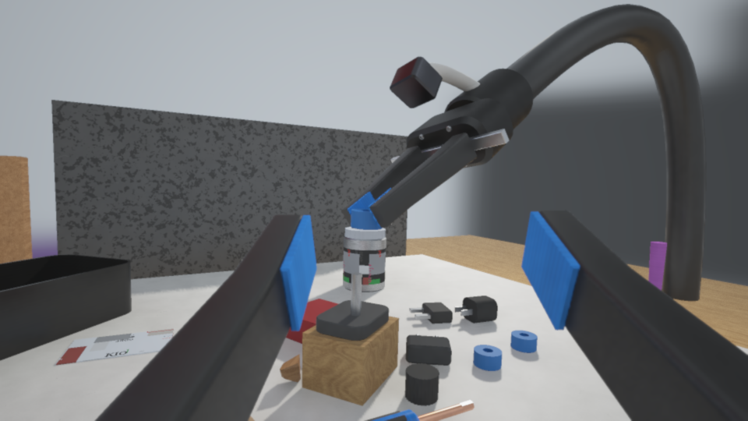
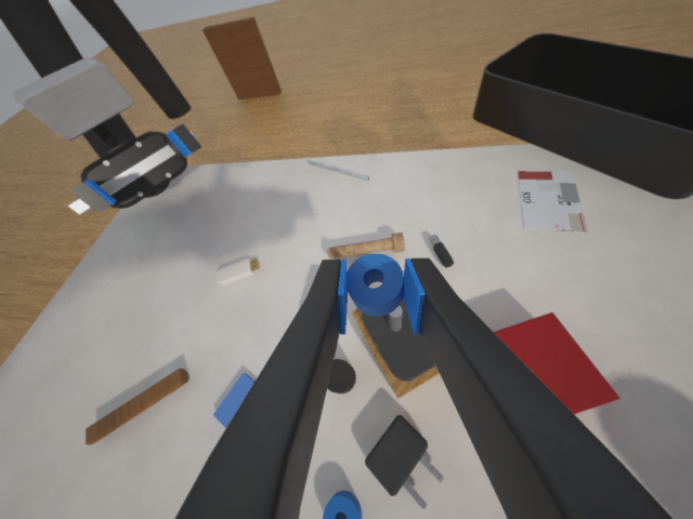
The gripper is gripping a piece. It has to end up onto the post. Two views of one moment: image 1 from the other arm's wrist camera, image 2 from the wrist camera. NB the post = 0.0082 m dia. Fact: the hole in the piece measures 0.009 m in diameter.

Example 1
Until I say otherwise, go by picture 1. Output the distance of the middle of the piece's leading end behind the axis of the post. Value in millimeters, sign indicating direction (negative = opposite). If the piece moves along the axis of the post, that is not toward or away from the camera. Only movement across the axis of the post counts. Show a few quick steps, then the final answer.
Picture 1: lower end at (366, 227), post at (356, 273)
Picture 2: lower end at (377, 290), post at (395, 310)
Let g be the gap along the axis, d the offset away from picture 1's camera, and s the offset to the right in picture 1
s ≈ 6.8 mm
In picture 1 it looks 35.6 mm out along the axis: 0.97 g + 0.23 d = 35.6
In picture 2 it looks -8.0 mm across the axis (right is positive): 0.85 d - 0.53 s = -8.0
Solving: g = 37.9 mm, d = -5.2 mm
Answer: -5.2

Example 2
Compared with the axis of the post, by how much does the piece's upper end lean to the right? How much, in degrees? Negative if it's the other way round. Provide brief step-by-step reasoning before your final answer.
Lower end at (366, 227)
10 mm back along its center line: (367, 214)
If it were straight, that would be at (366, 214)
The difference has a component of 0.3 px to the right
At about 1.29 px/mm, that's 0.3 / 1.29 = 0.2 mm
Its upper end leans asin(0.2 / 10) = 1° that way, so its lower end points to the left
Answer: 1

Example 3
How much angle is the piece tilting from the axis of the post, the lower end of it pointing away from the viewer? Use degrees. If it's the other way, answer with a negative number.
2

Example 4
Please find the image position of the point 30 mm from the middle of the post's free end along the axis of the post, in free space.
(357, 236)

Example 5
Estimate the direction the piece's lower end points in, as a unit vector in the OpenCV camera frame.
[-0.06, 0.99, 0.12]

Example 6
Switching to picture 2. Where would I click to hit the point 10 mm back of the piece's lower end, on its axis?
(374, 281)

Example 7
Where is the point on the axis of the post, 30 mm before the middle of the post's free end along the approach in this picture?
(394, 291)

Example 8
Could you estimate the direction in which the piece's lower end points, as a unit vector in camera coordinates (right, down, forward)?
[0.22, 0.50, 0.84]

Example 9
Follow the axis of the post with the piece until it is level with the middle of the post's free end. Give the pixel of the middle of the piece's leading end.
(381, 315)

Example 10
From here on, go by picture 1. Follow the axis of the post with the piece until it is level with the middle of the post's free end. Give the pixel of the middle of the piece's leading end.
(365, 275)

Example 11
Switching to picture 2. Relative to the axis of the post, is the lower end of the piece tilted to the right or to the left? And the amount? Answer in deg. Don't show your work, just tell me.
right, 3°
